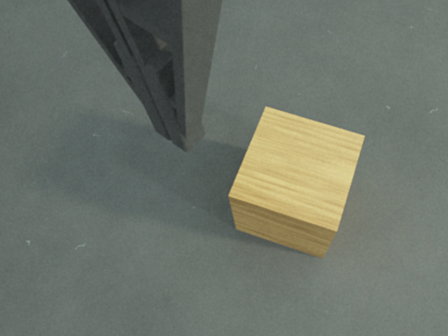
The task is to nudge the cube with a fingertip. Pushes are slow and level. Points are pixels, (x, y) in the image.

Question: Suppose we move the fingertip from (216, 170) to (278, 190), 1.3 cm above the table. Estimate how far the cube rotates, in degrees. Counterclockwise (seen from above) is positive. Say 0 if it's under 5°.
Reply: 0
